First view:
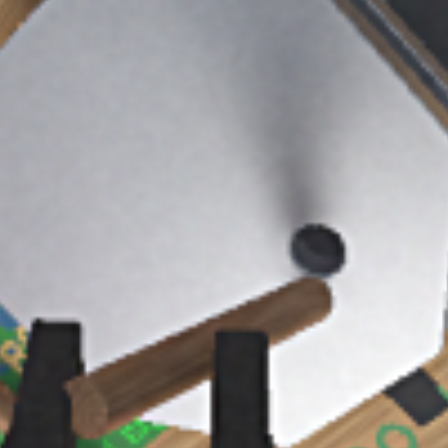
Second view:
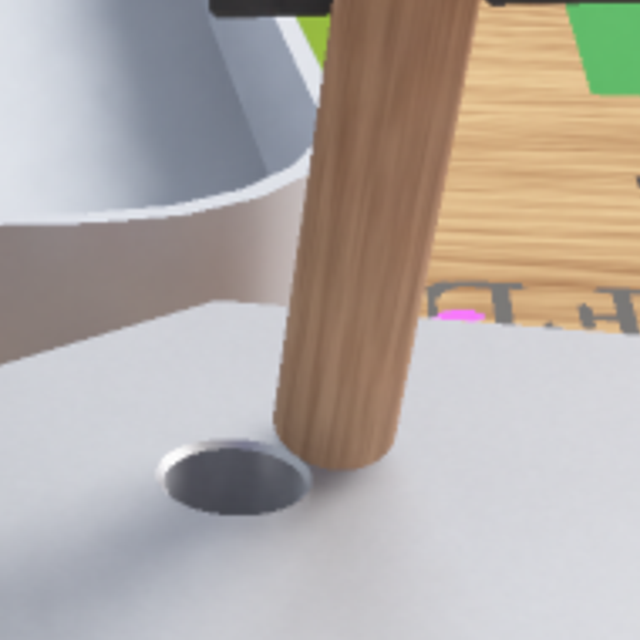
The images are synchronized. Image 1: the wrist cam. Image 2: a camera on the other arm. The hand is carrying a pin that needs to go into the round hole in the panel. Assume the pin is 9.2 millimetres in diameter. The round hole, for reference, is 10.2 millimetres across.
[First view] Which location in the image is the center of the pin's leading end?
(312,299)
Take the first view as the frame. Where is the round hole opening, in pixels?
(317,251)
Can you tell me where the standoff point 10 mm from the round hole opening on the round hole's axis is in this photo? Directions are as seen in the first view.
(305,275)
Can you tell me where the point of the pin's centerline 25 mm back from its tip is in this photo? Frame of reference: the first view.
(236,335)
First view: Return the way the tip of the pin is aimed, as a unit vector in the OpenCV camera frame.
[0.59, -0.30, 0.75]
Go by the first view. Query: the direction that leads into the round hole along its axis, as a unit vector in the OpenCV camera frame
[0.31, -0.53, 0.79]
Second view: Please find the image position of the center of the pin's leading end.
(334,422)
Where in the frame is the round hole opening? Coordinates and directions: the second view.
(234,476)
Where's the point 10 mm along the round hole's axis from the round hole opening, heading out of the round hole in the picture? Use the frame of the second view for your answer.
(238,351)
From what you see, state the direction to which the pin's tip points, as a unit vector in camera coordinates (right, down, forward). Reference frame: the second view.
[-0.04, 0.76, 0.65]
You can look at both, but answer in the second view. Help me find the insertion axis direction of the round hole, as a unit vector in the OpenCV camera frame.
[0.00, 0.94, 0.33]
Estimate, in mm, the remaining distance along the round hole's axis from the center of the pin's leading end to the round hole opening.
1.8 mm
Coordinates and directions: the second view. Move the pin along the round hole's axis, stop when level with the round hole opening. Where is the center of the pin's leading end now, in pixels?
(333,443)
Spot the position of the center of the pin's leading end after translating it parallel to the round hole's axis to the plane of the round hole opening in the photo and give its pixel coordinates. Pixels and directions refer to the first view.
(314,294)
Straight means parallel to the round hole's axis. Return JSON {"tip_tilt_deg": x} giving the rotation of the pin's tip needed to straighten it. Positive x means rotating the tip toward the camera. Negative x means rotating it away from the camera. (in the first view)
{"tip_tilt_deg": 3}
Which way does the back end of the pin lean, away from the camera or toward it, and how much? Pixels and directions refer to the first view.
Toward the camera, 3 degrees.
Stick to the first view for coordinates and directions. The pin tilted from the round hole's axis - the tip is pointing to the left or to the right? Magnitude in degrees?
Right, 21 deg
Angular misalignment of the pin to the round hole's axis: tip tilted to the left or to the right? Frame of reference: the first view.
Right
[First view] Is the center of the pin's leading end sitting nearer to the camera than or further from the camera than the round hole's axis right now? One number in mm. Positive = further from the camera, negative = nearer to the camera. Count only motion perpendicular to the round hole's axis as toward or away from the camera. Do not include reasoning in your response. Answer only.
8.7
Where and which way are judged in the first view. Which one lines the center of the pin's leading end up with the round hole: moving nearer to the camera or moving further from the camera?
Nearer
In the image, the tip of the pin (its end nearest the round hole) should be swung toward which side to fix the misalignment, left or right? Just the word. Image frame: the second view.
right
